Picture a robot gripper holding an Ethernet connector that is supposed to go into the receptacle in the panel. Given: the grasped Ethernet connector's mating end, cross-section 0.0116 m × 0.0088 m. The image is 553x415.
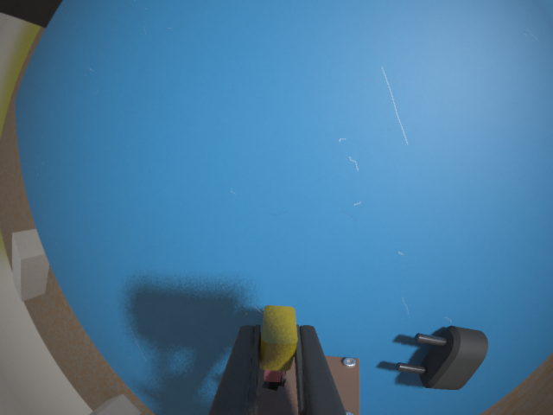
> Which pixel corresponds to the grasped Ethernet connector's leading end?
(272, 371)

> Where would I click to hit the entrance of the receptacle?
(272, 380)

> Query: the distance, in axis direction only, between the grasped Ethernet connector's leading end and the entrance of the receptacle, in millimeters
9.9

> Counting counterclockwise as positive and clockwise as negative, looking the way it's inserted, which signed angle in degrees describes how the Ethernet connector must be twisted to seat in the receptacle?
-16°

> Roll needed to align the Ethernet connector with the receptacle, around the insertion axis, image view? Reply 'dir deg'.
cw 16

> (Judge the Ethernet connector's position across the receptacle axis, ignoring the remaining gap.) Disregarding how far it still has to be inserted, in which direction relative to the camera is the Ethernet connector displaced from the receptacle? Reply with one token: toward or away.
toward

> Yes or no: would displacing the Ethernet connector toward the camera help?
No

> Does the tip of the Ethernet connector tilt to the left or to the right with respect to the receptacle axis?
Left

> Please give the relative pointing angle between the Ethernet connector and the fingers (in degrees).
88

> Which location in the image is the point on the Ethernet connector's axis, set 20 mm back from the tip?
(276, 344)

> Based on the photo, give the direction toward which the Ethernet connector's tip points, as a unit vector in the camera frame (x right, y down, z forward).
[-0.09, 0.95, 0.30]

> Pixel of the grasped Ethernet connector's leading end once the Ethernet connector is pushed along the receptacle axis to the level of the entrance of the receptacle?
(271, 385)

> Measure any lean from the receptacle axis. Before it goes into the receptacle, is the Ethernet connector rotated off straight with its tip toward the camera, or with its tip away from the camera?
It's rotated with its tip away from the camera.

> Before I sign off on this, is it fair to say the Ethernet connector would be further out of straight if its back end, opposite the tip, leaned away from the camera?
No
